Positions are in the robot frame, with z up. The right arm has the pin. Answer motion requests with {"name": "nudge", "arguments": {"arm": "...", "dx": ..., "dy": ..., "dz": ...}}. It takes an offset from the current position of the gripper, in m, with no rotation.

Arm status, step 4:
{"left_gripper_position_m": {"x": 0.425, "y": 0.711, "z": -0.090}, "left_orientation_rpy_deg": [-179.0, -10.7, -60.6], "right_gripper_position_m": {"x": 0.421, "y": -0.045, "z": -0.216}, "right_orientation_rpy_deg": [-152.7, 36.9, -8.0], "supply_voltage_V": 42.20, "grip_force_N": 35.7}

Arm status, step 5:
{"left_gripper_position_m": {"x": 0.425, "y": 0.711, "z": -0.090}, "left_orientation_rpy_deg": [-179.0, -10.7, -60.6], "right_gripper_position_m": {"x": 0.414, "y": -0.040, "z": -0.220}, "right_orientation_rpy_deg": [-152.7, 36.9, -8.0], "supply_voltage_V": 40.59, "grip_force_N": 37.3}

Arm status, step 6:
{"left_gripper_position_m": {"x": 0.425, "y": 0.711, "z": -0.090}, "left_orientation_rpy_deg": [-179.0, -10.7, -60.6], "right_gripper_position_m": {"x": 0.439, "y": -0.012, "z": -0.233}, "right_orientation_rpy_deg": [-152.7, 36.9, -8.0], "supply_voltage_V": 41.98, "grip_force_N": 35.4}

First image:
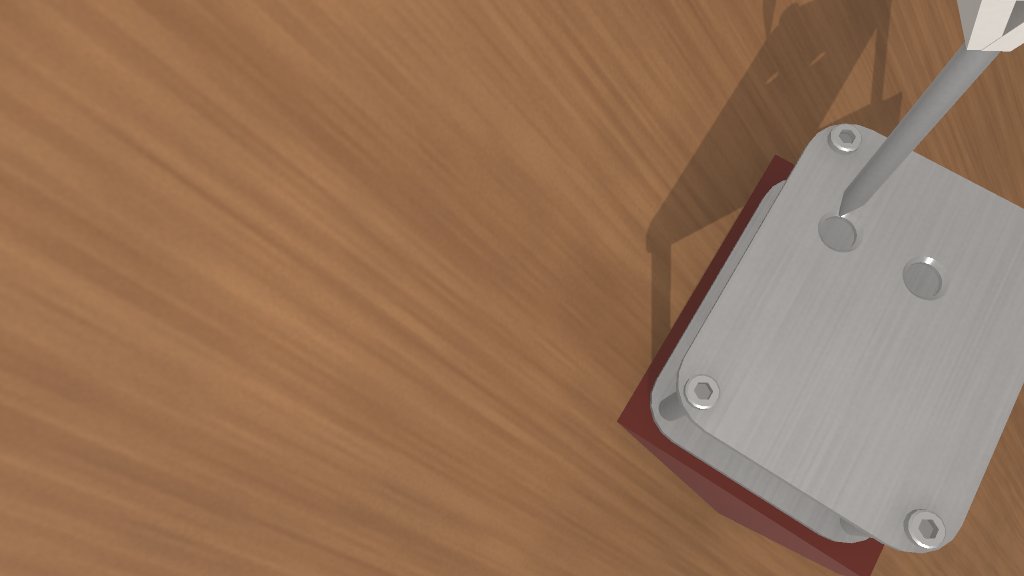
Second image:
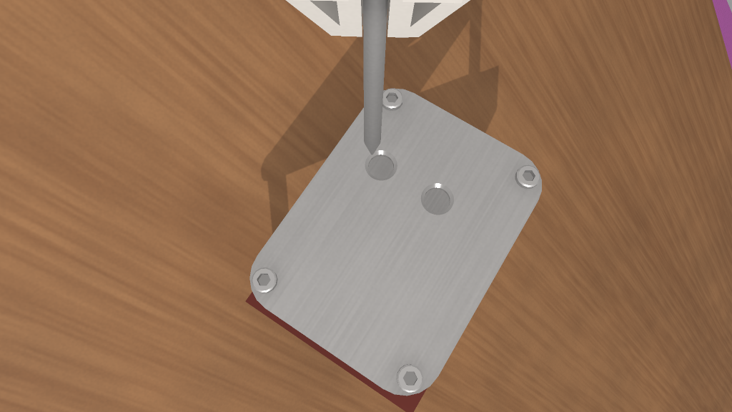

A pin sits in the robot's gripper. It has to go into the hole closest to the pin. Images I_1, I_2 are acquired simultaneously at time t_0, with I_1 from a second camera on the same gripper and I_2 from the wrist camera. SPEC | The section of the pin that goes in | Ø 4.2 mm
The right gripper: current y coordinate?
-0.012
